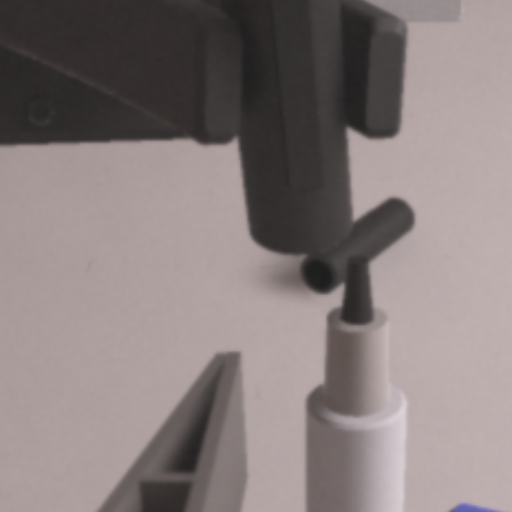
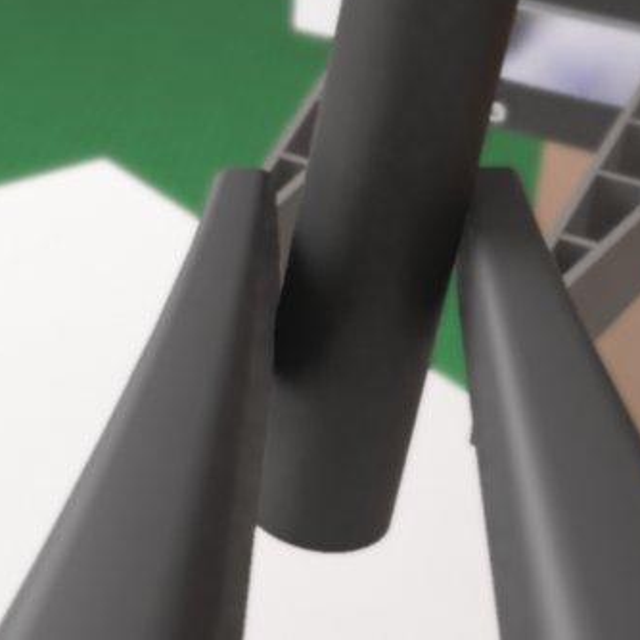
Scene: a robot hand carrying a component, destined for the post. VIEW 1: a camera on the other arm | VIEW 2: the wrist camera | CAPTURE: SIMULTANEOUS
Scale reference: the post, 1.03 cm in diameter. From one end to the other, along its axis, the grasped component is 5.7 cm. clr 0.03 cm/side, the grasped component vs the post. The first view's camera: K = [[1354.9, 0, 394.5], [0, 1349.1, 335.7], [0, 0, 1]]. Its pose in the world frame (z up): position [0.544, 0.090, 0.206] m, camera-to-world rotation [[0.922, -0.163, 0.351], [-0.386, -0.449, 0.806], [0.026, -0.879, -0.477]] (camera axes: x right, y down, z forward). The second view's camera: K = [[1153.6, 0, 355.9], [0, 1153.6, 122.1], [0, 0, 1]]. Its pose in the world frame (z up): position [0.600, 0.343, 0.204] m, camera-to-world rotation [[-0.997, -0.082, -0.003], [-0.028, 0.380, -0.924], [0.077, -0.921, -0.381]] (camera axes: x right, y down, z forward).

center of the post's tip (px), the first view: [358, 259]
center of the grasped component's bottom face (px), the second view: [315, 506]
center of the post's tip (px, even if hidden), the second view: [206, 585]
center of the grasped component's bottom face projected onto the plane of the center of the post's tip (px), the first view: [301, 277]
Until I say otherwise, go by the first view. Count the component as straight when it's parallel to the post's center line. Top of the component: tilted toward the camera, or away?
Toward
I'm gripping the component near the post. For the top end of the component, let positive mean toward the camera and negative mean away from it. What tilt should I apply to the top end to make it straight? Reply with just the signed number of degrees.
-10
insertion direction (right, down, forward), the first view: [-0.03, 0.88, 0.48]
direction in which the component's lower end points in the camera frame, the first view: [0.04, 0.78, 0.62]
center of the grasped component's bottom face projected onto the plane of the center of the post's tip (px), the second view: [310, 571]
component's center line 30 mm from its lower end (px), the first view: [282, 29]
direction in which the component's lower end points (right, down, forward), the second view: [-0.20, 0.95, 0.25]
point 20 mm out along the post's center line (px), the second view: [212, 412]
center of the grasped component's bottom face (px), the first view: [301, 226]
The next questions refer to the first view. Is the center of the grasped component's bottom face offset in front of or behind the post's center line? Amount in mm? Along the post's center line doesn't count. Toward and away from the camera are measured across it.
in front, 6 mm
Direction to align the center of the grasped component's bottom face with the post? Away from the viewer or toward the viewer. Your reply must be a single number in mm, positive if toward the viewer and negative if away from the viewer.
-6
